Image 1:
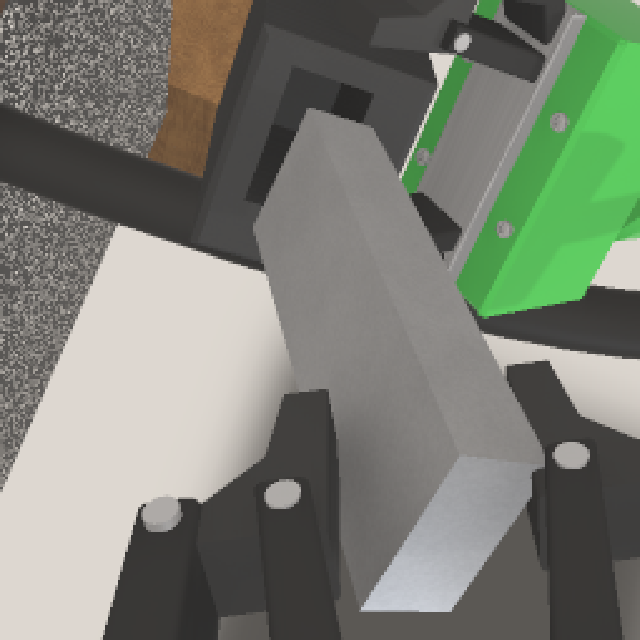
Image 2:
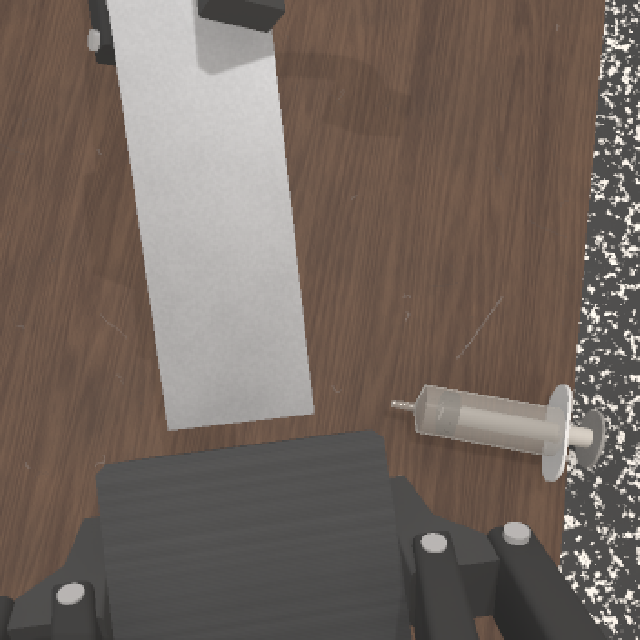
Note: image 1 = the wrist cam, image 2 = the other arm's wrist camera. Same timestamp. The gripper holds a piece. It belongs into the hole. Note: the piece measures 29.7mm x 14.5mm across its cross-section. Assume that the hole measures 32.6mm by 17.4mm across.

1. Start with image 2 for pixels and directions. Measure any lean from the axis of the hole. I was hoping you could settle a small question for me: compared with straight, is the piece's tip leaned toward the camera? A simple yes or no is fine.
No
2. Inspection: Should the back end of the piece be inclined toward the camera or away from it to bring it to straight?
The back end should be inclined 12° away from the camera.
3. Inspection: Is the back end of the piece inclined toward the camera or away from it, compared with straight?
The back end is inclined 12° toward the camera.
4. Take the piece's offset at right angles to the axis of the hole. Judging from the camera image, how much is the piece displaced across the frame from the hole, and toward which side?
3 mm toward the left
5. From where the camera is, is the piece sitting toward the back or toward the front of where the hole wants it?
front
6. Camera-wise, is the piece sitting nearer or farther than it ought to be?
nearer
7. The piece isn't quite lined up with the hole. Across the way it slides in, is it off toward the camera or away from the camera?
toward
